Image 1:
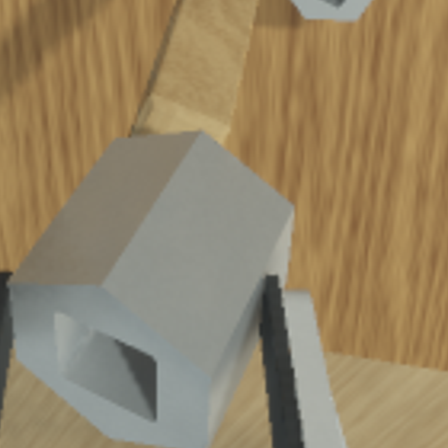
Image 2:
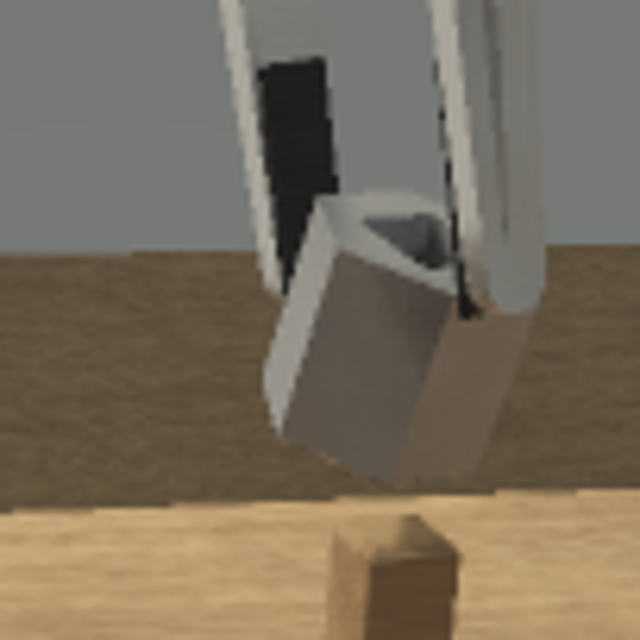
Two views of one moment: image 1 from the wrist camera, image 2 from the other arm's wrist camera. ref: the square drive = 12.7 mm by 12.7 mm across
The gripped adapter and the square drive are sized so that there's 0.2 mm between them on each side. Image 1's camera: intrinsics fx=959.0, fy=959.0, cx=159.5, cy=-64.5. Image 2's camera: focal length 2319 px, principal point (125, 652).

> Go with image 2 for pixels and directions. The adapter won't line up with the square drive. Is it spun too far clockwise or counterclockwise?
It's spun 18.9° too far counterclockwise.

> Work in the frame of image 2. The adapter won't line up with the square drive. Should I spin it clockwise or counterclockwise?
Spin it 18.9° clockwise.
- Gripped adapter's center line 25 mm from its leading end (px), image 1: (108, 362)

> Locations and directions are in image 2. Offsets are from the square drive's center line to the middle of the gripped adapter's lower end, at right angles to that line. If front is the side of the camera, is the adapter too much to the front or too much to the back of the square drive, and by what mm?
Too much to the back, 3.7 mm.

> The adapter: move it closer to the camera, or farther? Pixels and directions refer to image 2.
Closer
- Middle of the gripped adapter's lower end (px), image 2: (367, 427)
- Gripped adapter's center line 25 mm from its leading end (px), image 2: (428, 246)
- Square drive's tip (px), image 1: (174, 144)

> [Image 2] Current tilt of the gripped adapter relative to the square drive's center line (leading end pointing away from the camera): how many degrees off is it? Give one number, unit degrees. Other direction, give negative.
8.4
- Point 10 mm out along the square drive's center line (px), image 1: (160, 193)
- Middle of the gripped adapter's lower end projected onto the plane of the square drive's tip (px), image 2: (360, 518)
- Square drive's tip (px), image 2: (396, 531)
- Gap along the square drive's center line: 12.2 mm
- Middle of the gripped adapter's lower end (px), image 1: (200, 208)
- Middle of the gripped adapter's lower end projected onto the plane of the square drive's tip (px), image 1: (214, 146)

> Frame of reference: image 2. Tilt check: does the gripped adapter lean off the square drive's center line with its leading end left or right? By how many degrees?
Left, 12.8°

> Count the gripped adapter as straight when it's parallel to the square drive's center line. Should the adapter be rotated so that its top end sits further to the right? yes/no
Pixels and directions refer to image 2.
no
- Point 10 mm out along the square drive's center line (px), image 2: (403, 455)

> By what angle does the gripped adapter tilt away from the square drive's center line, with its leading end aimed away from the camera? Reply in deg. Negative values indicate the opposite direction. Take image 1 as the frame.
-5.9
